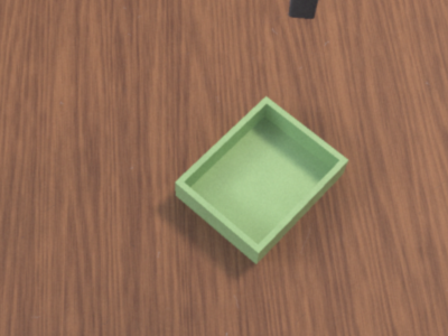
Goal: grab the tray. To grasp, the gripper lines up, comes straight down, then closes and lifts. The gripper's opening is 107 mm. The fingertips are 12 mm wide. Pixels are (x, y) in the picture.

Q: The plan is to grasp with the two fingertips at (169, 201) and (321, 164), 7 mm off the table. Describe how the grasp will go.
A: A finger hits the tray on the way in.
